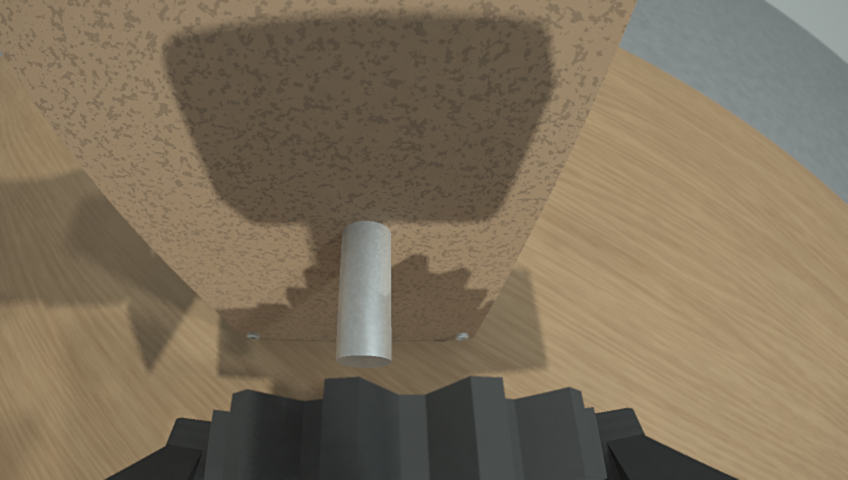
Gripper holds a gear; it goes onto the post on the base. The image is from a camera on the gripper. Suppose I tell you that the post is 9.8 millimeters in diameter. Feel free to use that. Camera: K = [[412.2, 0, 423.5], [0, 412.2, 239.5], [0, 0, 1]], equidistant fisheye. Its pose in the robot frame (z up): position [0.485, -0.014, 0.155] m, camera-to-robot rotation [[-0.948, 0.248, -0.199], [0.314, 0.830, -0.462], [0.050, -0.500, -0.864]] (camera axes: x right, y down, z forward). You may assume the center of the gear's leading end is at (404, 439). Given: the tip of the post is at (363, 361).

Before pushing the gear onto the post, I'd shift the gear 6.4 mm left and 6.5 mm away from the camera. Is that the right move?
Not yet. Tilt the gear's tail end 9° away from the camera, pivoting on its leading end. Then make that move, and slide it straight on.
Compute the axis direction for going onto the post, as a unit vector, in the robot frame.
[-0.28, -0.96, 0.00]
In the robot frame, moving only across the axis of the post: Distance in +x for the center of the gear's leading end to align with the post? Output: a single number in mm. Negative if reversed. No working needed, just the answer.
6.4
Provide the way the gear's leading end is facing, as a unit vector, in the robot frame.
[-0.28, -0.95, -0.17]
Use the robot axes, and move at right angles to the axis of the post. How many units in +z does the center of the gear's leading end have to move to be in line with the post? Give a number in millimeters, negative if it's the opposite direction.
-6.2
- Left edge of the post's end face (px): (336, 361)
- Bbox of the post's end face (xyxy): [335, 355, 391, 367]
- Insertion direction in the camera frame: [-0.04, -0.87, 0.50]
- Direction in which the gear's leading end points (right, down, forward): [-0.04, -0.77, 0.63]
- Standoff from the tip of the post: 13.9 mm
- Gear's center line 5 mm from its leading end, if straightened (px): (405, 470)
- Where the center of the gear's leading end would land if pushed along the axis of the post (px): (402, 353)
